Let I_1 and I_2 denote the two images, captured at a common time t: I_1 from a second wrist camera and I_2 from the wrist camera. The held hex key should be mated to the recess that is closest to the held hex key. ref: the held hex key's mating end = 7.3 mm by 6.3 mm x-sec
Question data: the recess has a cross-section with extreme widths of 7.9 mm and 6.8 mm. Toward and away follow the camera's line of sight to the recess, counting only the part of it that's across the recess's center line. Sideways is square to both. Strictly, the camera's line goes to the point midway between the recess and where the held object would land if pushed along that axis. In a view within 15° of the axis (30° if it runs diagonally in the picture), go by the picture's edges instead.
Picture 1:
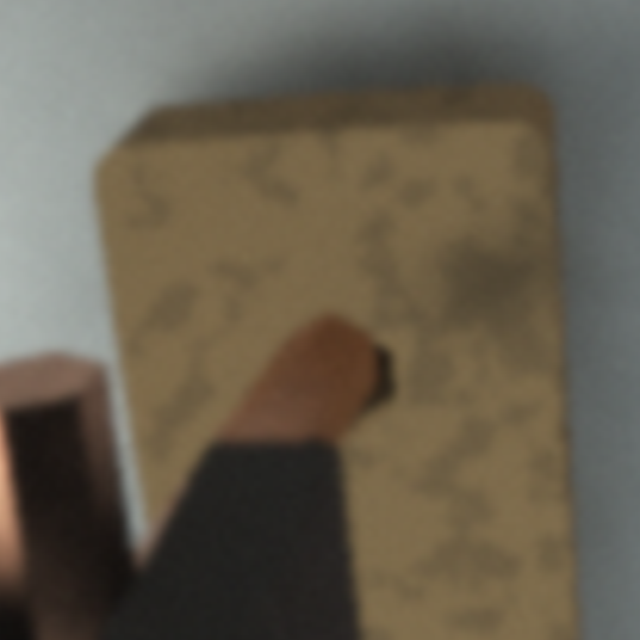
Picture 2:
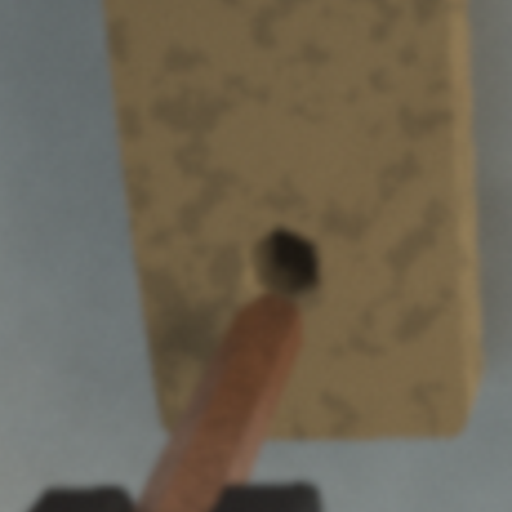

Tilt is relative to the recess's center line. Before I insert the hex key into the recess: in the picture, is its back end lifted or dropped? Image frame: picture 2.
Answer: Dropped
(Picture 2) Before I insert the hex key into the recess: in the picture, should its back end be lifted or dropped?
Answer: Lifted
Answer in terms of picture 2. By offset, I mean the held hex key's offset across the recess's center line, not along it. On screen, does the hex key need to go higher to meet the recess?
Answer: Yes
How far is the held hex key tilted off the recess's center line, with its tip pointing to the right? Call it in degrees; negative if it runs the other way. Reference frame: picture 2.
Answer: -5
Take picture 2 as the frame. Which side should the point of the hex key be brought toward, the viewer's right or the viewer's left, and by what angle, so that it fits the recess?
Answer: The viewer's right, 5°
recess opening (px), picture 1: (351, 378)
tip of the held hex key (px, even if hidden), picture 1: (334, 355)
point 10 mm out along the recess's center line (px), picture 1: (333, 430)
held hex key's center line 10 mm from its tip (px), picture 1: (301, 405)
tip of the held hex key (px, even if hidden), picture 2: (272, 323)
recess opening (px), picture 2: (281, 265)
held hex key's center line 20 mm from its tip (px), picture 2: (231, 409)
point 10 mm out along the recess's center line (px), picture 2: (254, 297)
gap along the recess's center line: 5.7 mm
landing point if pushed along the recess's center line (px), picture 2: (286, 304)
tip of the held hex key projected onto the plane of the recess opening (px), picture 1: (344, 327)
